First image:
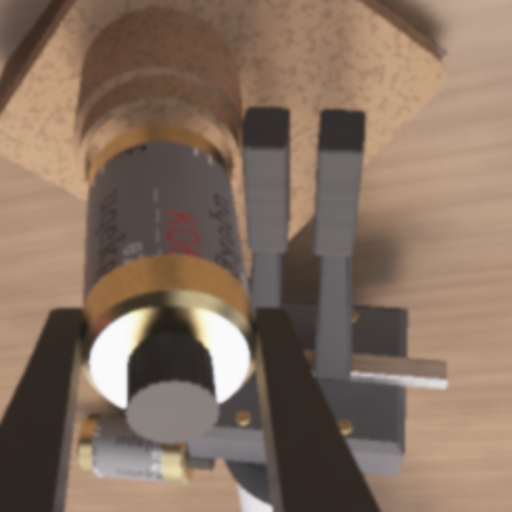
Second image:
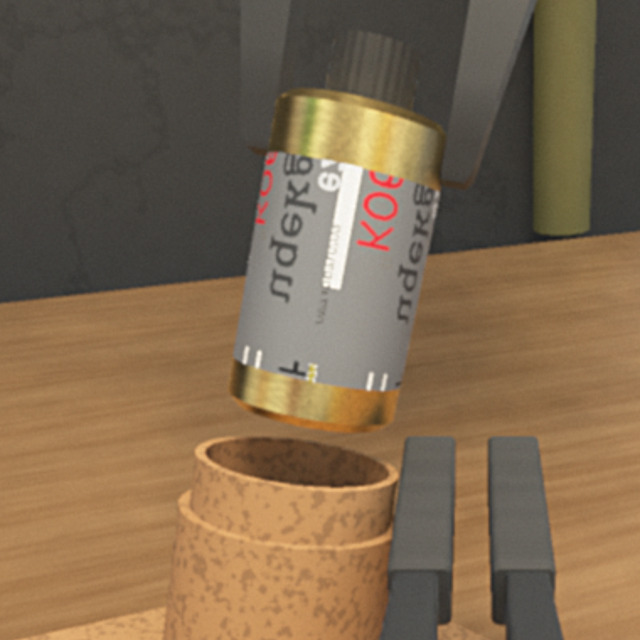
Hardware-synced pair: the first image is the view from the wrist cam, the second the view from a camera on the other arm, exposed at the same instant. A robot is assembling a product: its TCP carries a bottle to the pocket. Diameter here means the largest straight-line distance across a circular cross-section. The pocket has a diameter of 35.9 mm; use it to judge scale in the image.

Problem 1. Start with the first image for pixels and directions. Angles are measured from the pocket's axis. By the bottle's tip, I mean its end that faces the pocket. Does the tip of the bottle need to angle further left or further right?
Further right
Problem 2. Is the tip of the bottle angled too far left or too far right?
Too far left
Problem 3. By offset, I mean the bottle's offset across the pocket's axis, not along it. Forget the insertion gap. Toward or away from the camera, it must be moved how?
Away from the camera
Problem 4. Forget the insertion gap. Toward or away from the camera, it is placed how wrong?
Too much toward the camera
